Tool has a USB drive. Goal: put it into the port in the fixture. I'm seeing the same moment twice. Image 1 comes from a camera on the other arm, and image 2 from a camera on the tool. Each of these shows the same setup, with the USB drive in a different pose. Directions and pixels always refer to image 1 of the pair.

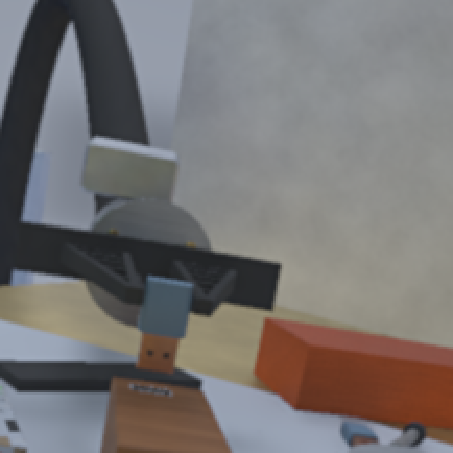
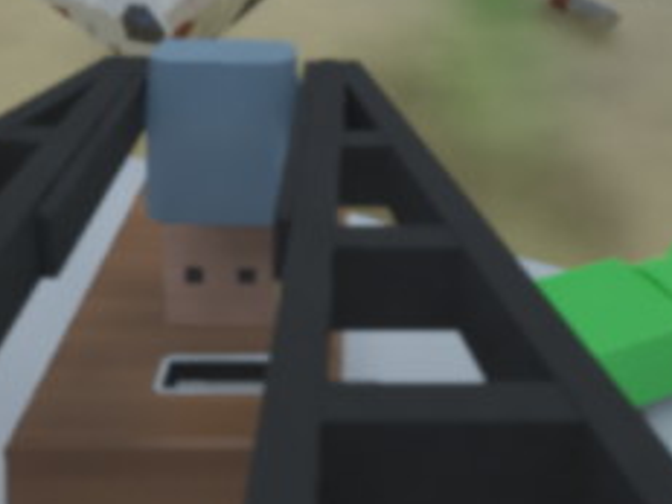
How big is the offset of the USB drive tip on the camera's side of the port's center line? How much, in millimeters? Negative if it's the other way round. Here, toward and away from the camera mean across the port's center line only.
0

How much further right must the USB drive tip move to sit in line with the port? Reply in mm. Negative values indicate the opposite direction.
0

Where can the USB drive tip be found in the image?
[154, 369]

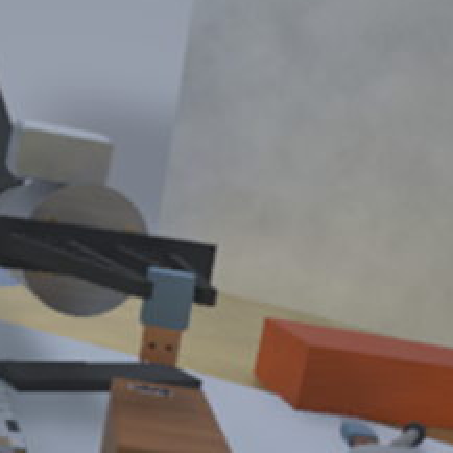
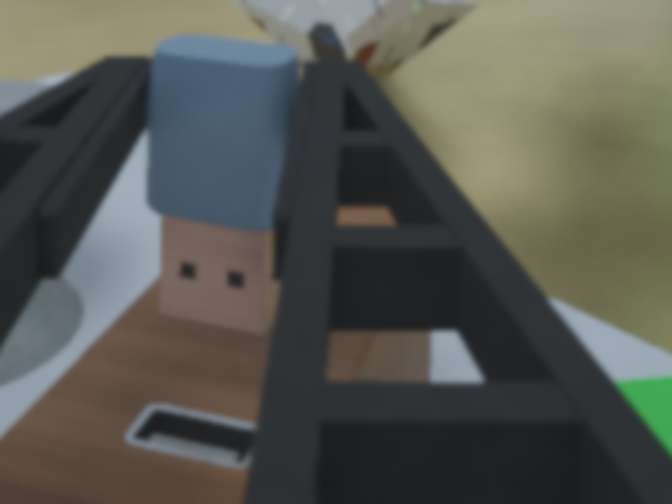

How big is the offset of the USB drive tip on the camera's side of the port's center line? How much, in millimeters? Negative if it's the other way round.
+5

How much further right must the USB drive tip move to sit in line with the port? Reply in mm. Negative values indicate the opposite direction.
0

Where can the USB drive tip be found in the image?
[157, 362]

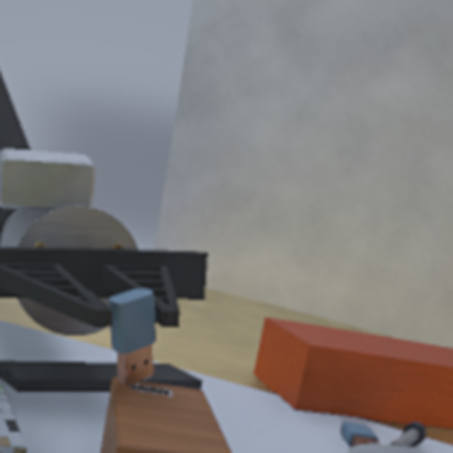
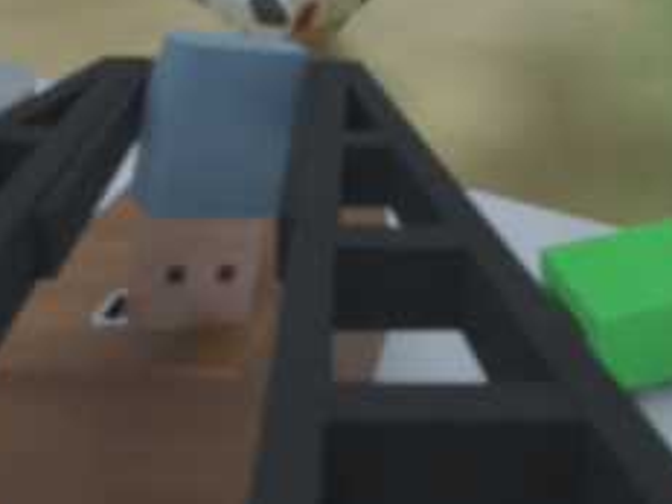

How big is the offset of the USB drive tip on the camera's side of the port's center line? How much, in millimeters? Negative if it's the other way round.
-4

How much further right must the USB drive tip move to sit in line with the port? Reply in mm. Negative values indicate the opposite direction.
+5

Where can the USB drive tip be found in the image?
[136, 378]

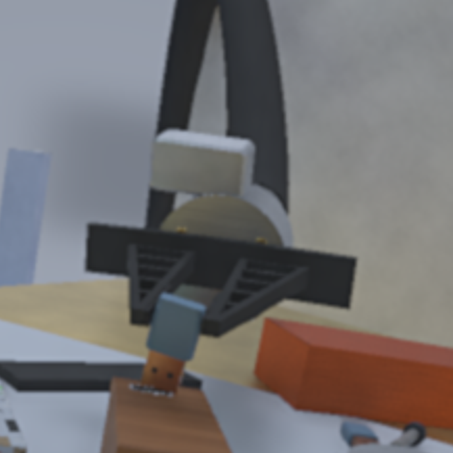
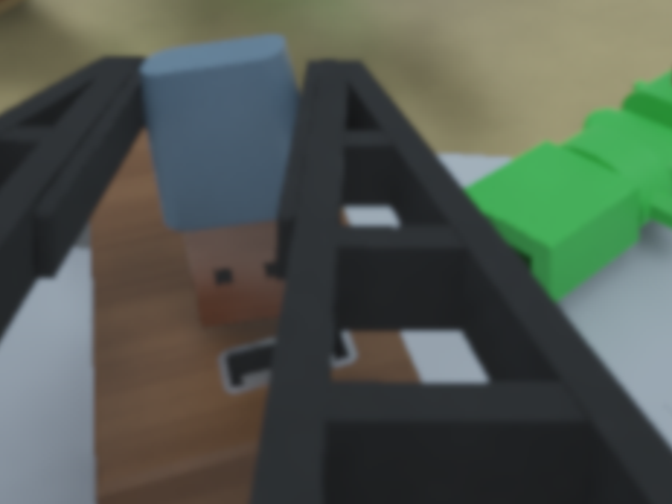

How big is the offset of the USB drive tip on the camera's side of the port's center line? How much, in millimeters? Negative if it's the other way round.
+5

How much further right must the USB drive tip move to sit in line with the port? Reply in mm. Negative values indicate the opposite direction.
-2

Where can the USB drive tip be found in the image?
[159, 387]

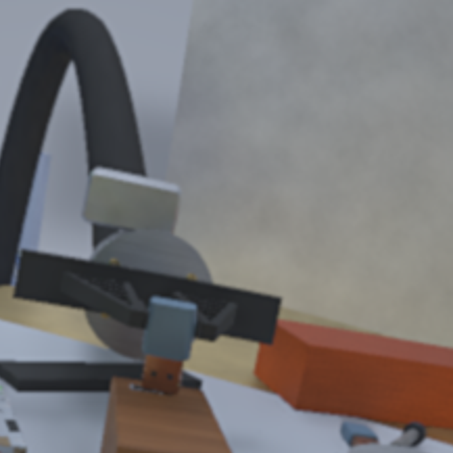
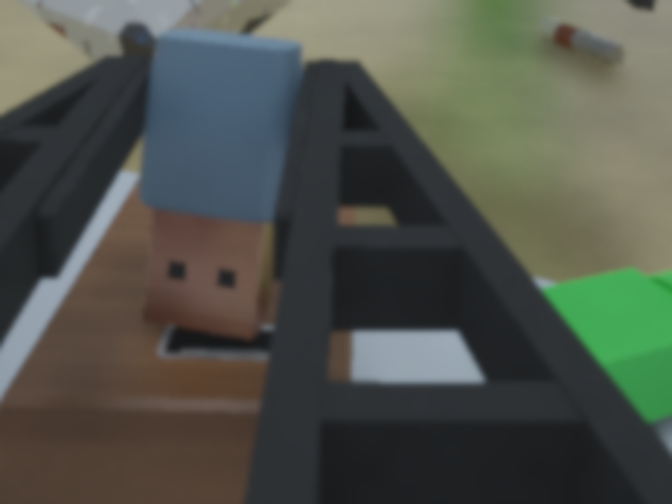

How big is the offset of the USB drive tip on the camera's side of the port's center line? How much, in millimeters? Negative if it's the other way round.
+1

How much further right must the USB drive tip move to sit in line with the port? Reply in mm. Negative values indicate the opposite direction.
-3

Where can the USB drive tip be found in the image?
[160, 389]
